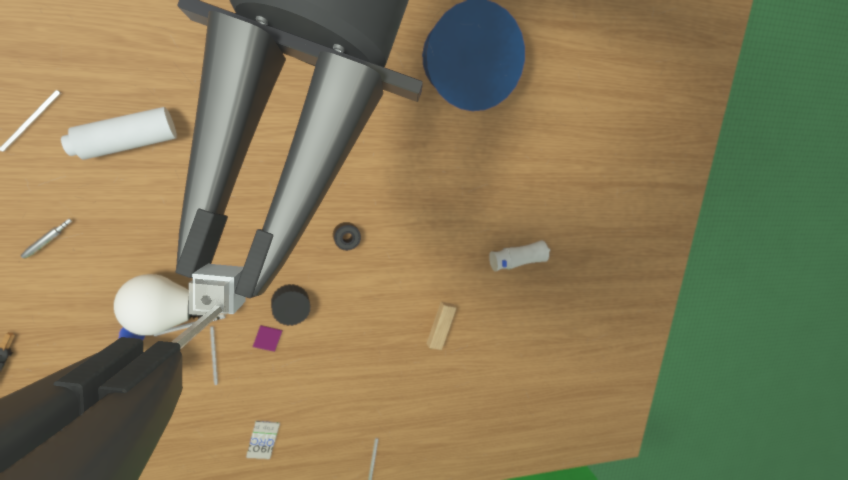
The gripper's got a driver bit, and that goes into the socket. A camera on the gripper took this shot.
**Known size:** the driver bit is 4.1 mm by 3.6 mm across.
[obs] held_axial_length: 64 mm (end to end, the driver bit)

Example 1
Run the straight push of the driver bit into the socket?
No. Swing the driver bit's tail end 2° right, pivoting on its tip. Move the driver bit 5.1 mm left and 3.4 mm up in the image. Then guide it straight in.
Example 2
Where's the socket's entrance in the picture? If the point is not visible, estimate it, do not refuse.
[206, 300]
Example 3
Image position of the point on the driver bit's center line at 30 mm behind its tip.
[181, 340]
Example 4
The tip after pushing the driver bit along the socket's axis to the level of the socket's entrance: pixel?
[219, 307]
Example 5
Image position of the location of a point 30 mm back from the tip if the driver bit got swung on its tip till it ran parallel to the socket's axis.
[185, 341]
